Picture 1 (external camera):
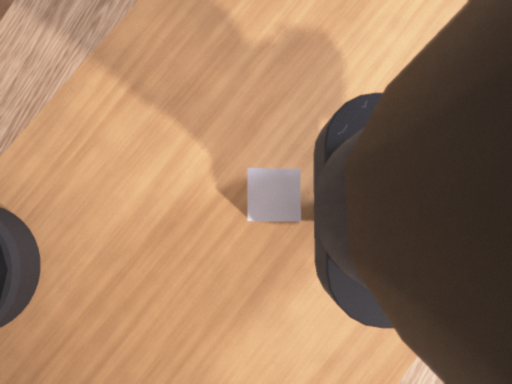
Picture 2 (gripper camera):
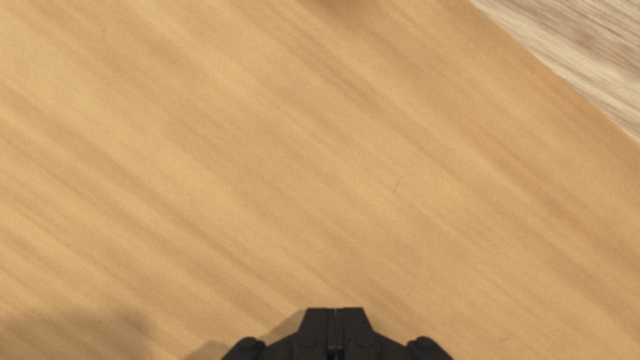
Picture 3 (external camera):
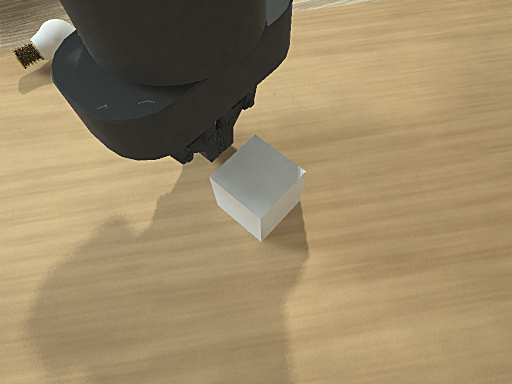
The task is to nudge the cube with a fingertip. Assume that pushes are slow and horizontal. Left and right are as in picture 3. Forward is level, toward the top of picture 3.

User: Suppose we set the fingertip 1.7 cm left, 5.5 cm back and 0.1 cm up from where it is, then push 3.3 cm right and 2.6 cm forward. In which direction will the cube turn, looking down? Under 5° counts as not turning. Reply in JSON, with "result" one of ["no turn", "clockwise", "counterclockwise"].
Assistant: {"result": "clockwise"}
